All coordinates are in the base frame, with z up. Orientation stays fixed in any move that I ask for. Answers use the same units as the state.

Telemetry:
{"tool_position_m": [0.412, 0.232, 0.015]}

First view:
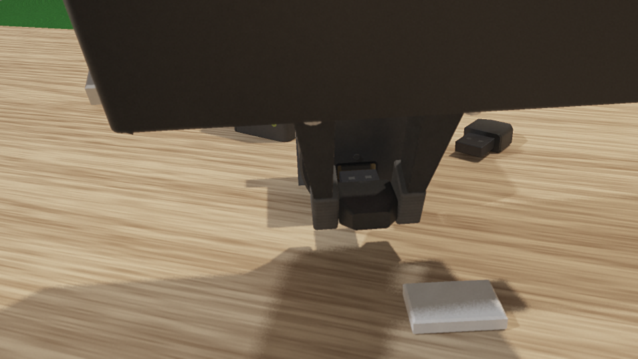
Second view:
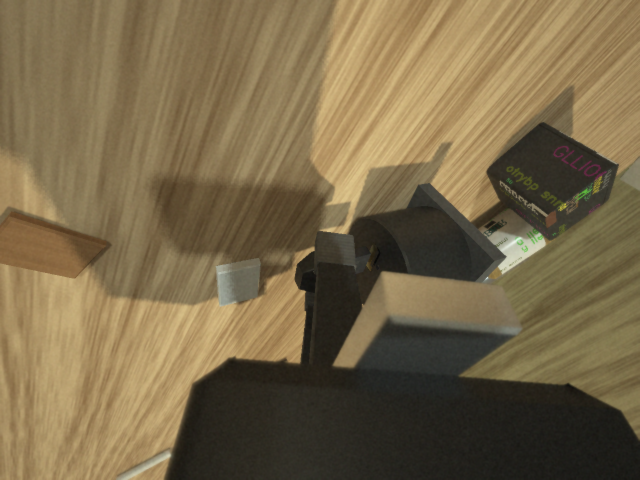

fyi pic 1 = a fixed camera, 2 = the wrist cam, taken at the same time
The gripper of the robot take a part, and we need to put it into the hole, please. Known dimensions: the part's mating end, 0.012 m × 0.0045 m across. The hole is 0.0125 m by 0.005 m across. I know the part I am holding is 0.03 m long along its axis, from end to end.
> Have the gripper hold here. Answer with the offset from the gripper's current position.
[0.000, 0.000, 0.000]
